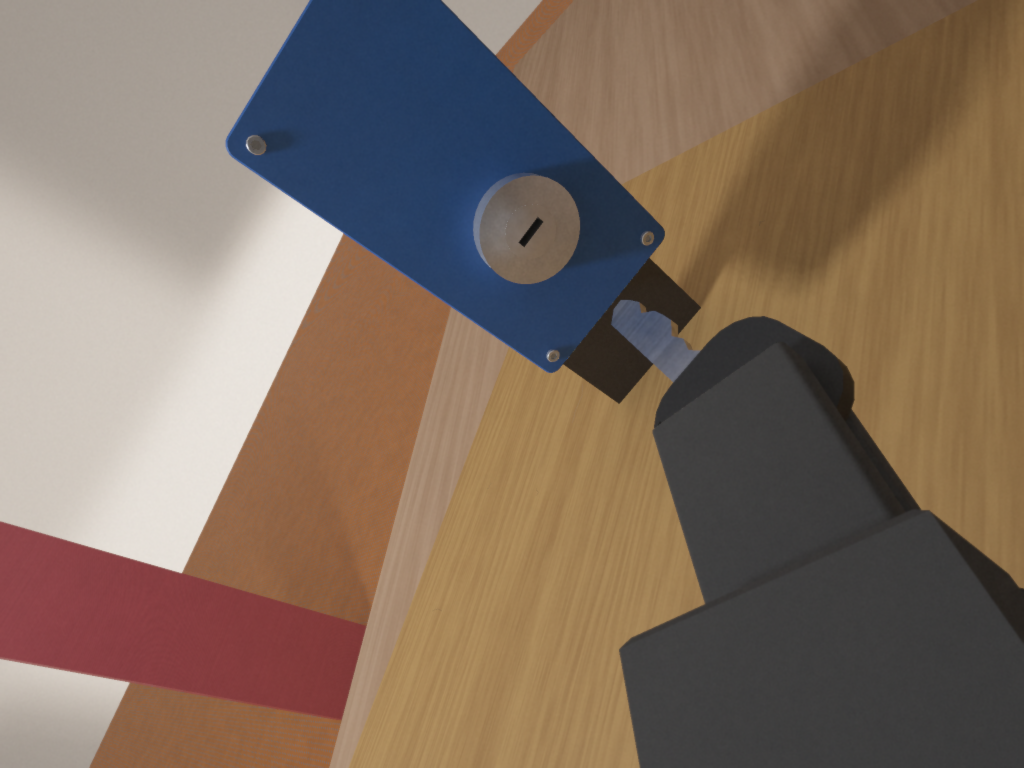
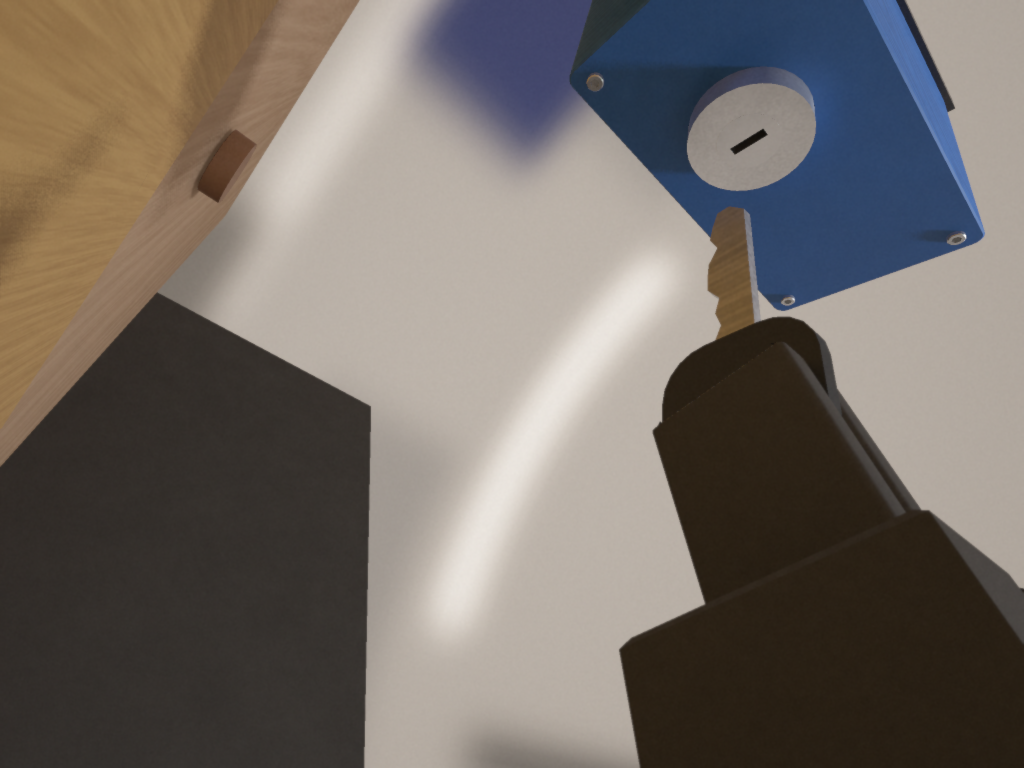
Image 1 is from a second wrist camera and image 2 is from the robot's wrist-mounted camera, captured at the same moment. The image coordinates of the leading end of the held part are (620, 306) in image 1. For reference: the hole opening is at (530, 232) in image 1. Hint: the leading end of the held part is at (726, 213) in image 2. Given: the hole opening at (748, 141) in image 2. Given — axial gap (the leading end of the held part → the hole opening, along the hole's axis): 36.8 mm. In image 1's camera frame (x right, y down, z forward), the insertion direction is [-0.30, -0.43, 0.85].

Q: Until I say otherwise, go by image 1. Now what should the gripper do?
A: Tilt the held part's rear end 3 deg right, pivoting on its tip. Twist it 3 deg clockwise, as seen from its rear end. Shift the held part 8 mm left and 9 mm up in the image. Then push it straight in.
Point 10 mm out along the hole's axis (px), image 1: (544, 240)
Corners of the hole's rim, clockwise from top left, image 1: (537, 216), (543, 221), (524, 247), (518, 242)
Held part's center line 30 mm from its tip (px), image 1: (695, 368)
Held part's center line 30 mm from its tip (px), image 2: (734, 339)
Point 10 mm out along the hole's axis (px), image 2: (748, 169)
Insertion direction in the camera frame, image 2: [0.22, -0.84, 0.50]
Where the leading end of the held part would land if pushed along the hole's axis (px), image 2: (729, 100)
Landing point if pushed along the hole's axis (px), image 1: (557, 264)

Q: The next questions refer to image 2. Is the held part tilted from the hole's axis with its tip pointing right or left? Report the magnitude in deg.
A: Left, 4 deg

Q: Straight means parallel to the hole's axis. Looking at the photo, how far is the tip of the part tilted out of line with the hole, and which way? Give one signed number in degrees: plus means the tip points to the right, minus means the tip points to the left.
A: -4°

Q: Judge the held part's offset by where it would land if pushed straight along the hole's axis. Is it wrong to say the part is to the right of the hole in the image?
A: Yes

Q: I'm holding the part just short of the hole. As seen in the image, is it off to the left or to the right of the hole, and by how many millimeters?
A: To the left, 4 mm
